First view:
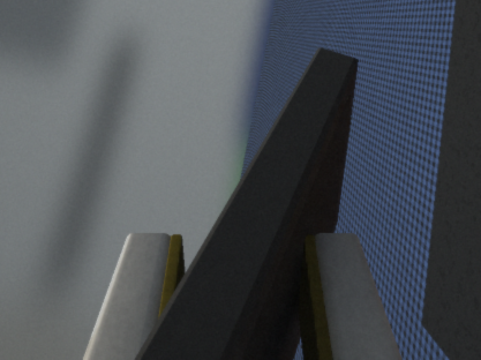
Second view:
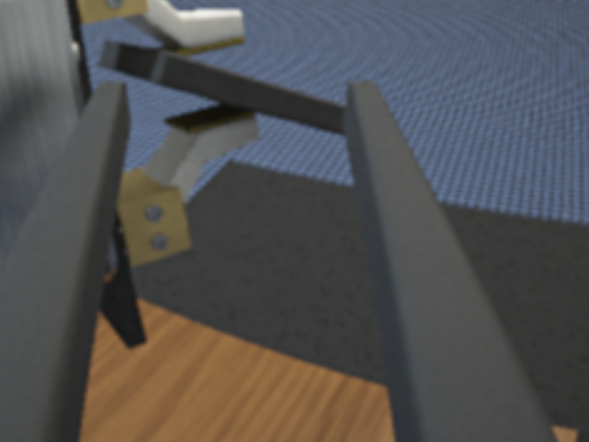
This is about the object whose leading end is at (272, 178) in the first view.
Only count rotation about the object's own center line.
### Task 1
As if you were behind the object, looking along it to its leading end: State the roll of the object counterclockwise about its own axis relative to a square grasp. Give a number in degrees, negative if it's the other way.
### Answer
+28
